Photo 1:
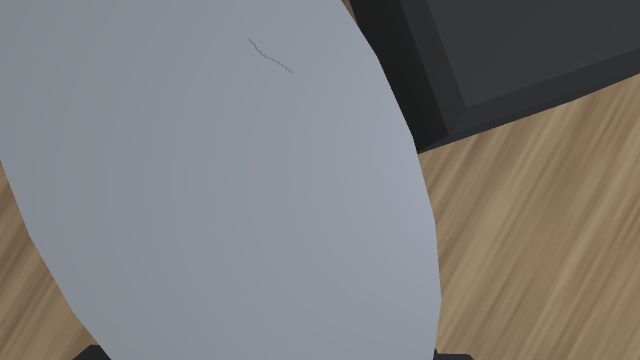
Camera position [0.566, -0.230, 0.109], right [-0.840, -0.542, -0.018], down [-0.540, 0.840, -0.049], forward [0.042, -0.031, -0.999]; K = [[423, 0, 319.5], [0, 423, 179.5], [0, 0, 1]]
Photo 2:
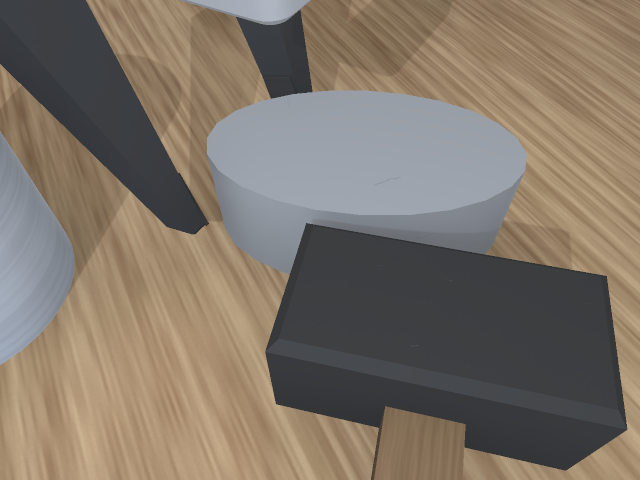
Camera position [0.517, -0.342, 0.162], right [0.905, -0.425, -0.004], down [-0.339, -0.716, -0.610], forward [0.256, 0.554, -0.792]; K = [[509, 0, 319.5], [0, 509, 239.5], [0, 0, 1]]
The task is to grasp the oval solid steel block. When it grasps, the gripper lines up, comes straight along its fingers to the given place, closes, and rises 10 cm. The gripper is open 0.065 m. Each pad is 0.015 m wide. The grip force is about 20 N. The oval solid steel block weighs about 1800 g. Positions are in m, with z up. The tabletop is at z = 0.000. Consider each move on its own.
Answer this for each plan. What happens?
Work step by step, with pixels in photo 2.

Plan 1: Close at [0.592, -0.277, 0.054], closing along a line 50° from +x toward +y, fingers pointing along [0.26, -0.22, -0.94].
Open fingertips: [457, 320] and [476, 141]
Their height above the table: 0.054 m
Way in: clear.
Between the pads: nothing. They close 0.011 m short of it.
Answer: The fingers miss it, and close on air.

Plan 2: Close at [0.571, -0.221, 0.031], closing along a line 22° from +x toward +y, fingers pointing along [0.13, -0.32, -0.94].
Open fingertips: [249, 221] and [371, 126]
Their height above the table: 0.031 m
Way in: a finger hits the oval solid steel block at [353, 94].
Answer: A finger hits the oval solid steel block on the way in.
